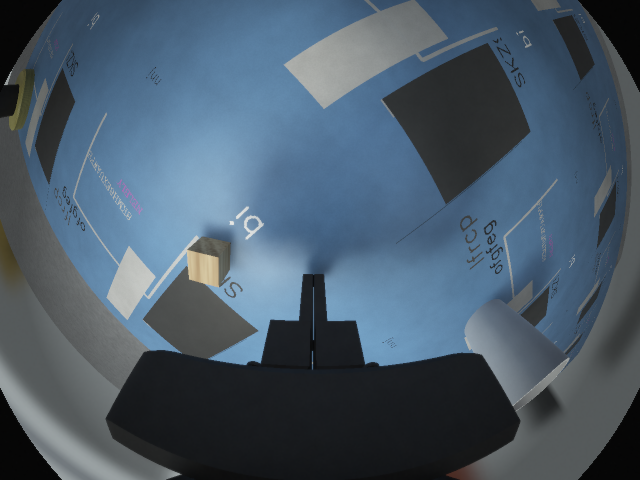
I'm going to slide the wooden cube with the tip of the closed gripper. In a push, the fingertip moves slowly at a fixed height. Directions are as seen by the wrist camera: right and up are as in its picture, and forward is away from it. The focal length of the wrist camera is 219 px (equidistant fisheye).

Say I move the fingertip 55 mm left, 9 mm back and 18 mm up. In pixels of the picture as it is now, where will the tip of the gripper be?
(221, 251)

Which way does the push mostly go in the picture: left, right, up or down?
left

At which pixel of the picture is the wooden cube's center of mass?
(209, 260)

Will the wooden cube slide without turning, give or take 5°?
No
